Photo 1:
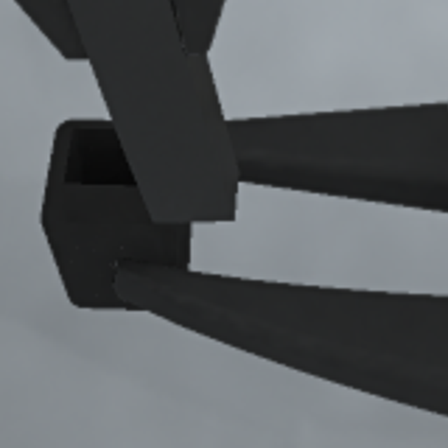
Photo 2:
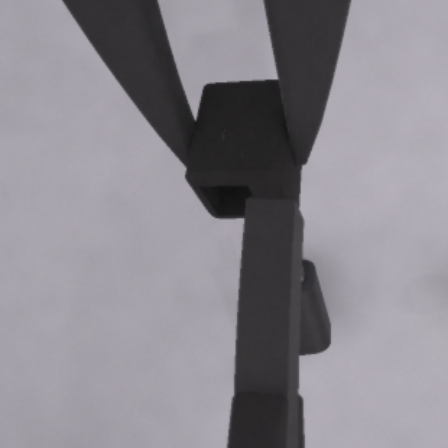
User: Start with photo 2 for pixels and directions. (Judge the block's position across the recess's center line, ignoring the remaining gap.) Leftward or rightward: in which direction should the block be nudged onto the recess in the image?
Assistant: Leftward
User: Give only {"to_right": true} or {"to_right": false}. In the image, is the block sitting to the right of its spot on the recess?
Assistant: {"to_right": true}
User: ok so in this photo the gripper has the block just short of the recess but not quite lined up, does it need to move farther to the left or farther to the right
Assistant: farther to the left
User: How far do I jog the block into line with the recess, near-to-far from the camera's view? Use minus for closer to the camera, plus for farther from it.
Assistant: +24 mm
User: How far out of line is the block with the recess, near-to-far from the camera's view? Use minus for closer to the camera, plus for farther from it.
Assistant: -24 mm
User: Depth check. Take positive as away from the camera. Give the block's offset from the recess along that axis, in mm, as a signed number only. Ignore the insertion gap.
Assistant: -24
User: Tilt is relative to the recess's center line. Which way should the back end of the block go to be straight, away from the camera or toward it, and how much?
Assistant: Toward the camera, 8 degrees.
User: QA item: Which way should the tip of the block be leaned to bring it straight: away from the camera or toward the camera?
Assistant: The tip should be leaned 8° away from the camera.
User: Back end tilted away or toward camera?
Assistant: away
